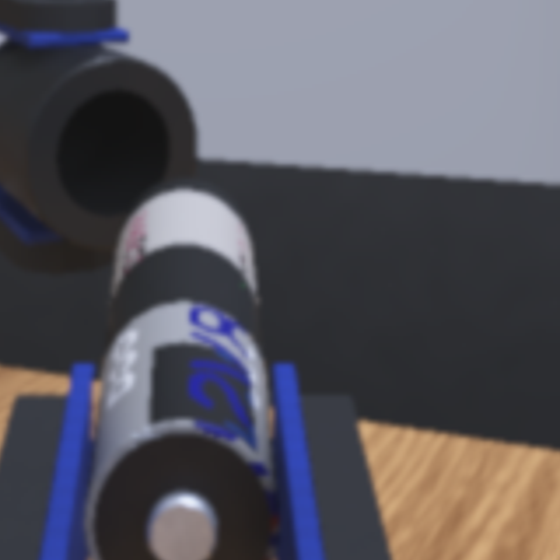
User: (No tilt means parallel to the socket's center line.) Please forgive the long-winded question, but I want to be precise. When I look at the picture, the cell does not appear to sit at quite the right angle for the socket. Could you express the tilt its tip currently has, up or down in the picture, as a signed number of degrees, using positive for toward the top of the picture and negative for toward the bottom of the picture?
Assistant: +7°
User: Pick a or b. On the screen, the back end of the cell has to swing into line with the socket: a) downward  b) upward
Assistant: b
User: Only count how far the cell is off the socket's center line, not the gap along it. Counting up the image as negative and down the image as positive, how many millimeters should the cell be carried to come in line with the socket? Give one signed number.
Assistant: -5.7 mm
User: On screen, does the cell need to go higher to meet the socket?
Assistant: Yes
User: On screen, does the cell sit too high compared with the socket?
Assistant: No
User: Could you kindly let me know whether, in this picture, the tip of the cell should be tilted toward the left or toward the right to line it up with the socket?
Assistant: The tip should be tilted toward the left.
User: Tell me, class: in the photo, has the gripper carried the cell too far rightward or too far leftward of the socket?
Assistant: It has carried it too far rightward.
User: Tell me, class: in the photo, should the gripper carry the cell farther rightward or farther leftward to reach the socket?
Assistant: It should carry it farther leftward.
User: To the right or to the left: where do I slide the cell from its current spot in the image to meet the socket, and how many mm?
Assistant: To the left, 0.8 mm
